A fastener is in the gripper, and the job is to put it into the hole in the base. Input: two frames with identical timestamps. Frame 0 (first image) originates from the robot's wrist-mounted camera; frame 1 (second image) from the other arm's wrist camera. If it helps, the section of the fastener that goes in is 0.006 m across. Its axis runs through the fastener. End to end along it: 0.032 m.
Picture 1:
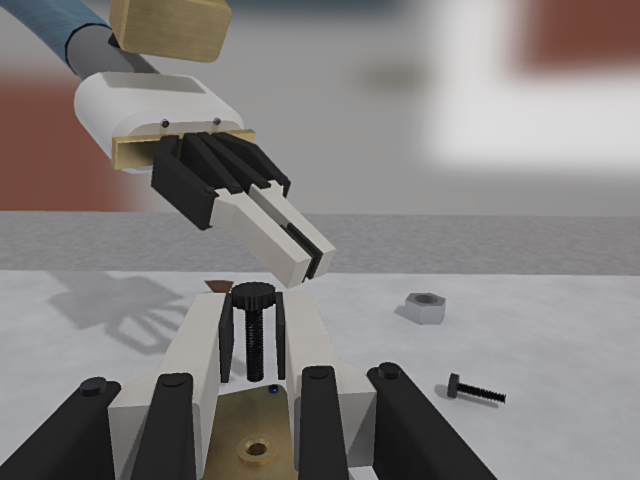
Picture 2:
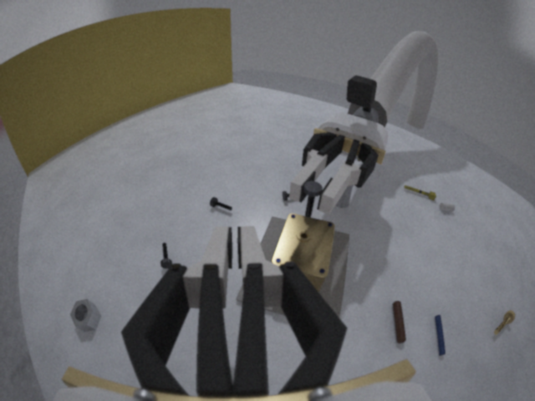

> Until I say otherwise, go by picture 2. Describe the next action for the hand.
It's lined up and straight, so slide it straight in.
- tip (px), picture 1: (255, 378)
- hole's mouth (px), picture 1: (257, 446)
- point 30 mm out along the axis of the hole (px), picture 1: (254, 370)
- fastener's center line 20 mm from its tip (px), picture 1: (254, 323)
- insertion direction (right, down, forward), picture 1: [-0.01, 0.97, 0.23]
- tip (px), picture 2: (308, 215)
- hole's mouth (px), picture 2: (304, 234)
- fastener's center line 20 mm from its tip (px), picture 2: (311, 198)
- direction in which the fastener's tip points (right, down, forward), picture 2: [-0.01, 0.74, 0.67]
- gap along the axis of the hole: 27.0 mm
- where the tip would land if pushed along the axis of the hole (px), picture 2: (304, 235)
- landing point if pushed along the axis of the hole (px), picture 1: (257, 446)
